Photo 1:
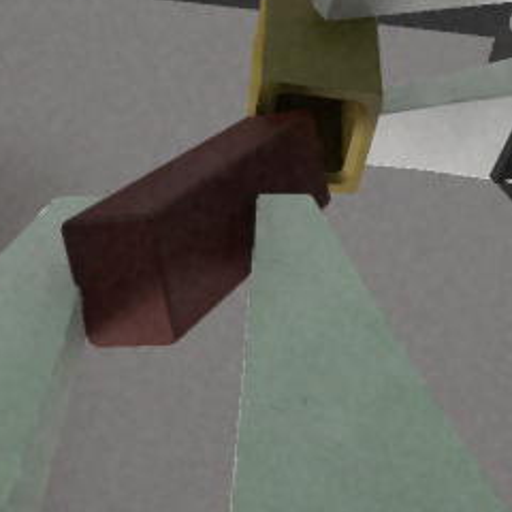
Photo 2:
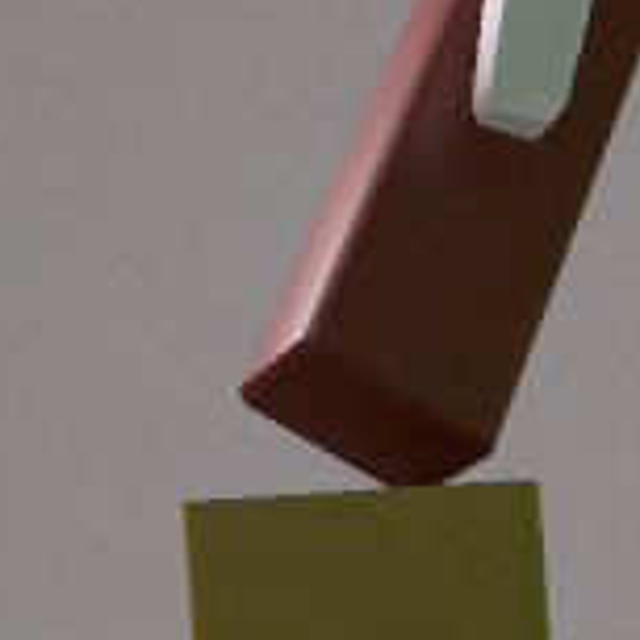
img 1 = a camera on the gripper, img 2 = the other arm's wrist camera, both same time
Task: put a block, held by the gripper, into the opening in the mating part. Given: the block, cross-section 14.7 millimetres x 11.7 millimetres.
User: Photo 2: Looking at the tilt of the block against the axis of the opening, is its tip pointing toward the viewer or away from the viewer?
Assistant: toward
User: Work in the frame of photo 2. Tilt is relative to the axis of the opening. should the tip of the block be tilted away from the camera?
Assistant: yes
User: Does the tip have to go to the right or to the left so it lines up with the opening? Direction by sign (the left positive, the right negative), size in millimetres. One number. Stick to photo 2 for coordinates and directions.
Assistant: 0.0
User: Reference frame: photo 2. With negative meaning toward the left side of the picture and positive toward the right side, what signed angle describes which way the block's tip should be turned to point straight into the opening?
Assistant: +23°
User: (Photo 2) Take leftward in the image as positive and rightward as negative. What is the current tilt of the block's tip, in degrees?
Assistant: 23°
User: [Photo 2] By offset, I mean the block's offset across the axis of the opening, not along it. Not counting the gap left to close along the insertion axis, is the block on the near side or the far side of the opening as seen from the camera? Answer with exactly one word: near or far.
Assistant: far
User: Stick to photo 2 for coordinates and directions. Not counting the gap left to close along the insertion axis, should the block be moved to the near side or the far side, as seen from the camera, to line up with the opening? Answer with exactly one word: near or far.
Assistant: near
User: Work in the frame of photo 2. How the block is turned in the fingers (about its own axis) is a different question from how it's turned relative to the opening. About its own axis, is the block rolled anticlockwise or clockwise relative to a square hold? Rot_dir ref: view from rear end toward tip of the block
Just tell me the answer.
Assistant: anticlockwise
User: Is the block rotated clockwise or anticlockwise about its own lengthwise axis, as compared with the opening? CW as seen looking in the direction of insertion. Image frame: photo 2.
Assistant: anticlockwise
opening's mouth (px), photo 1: (311, 140)
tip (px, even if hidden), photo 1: (287, 160)
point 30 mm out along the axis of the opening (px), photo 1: (311, 301)
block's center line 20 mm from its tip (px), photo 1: (228, 203)
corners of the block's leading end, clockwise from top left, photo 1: (245, 119), (311, 111), (329, 202), (264, 207)
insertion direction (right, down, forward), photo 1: [-0.02, -0.65, 0.76]
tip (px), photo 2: (362, 427)
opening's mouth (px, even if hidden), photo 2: (367, 497)
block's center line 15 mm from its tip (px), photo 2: (435, 251)
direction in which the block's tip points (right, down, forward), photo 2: [-0.27, 0.84, -0.47]
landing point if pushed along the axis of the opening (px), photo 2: (367, 499)
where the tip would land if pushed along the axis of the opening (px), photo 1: (287, 138)
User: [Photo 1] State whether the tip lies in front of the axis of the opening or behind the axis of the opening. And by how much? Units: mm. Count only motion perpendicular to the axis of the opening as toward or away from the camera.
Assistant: 0.4 mm in front
